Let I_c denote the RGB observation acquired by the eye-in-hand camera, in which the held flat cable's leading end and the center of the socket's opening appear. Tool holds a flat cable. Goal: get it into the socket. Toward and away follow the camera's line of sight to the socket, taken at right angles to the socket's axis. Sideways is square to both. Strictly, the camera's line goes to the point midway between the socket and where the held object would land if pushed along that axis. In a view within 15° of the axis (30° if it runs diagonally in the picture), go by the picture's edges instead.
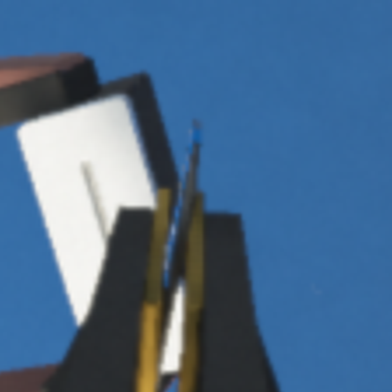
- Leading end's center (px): (180, 207)
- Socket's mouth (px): (110, 247)
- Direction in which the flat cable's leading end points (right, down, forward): [0.10, -0.41, 0.91]
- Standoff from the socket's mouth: 2 mm
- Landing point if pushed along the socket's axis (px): (181, 204)

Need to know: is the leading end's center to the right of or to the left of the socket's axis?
Right

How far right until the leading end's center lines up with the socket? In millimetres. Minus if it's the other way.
-7

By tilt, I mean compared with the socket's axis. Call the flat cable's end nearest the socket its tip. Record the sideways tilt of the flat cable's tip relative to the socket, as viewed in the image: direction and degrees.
Left, 6°

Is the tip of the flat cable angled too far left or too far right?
Too far left

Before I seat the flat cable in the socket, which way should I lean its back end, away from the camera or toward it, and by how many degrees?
Toward the camera, by 5 degrees.

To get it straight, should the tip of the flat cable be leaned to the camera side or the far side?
Lean it 5° to the far side.

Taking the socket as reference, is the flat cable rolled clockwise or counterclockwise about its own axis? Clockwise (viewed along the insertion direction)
Clockwise

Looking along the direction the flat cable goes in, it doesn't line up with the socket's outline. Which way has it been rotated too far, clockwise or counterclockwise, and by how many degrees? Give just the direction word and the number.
clockwise 27

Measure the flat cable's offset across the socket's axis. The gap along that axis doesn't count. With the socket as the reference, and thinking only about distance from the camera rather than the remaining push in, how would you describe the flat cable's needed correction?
Further from the camera

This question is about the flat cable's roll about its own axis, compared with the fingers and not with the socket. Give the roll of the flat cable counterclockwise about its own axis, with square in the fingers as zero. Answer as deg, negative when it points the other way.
-7
